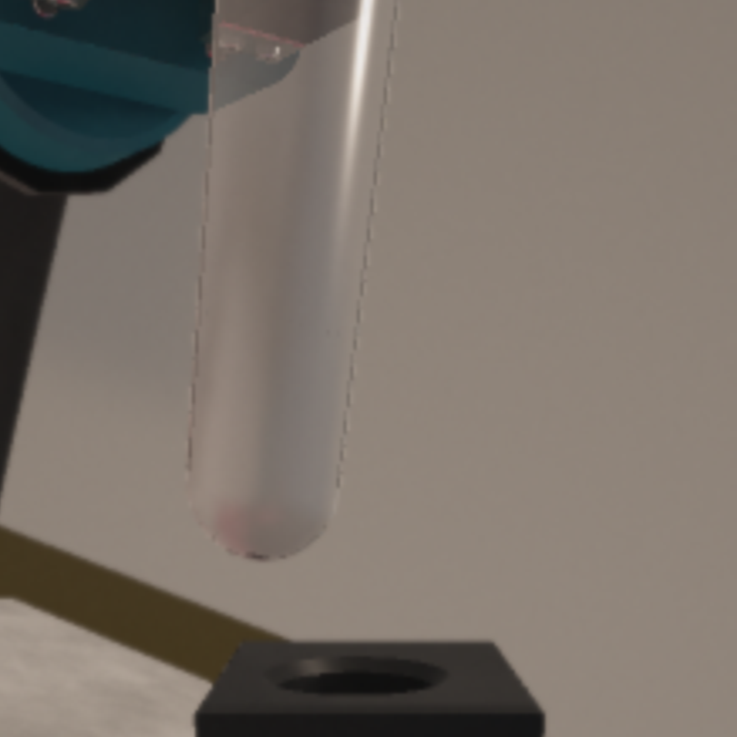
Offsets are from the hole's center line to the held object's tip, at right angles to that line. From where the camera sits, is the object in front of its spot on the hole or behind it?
behind
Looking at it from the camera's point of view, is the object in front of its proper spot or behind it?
behind
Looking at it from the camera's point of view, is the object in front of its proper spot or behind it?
behind
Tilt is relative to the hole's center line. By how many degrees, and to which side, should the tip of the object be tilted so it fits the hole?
7° to the right
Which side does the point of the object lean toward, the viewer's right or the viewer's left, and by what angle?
The viewer's left, 7°
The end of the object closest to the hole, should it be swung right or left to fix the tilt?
It should be swung right.
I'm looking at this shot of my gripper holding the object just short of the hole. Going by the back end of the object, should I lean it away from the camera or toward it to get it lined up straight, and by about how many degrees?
Away from the camera, 7°
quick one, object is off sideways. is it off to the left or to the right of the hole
to the left
